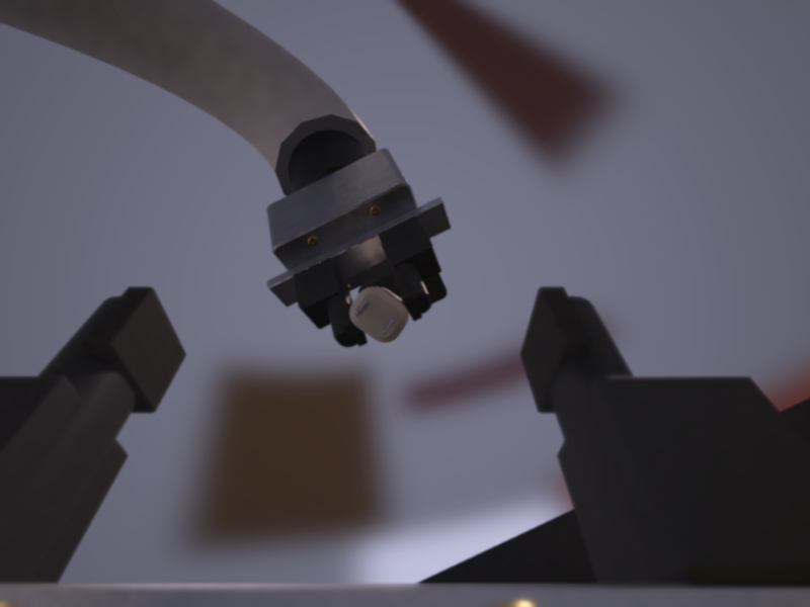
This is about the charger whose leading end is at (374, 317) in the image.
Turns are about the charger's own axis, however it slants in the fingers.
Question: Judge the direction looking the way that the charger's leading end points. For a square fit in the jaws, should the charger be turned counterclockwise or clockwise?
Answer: counterclockwise
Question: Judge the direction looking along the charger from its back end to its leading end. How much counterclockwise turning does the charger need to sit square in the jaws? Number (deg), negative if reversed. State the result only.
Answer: +30
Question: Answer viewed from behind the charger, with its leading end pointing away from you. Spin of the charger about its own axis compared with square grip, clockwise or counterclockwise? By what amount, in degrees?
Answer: clockwise, 30°
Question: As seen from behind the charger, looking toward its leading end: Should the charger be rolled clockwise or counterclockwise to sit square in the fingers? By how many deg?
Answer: counterclockwise, 30°
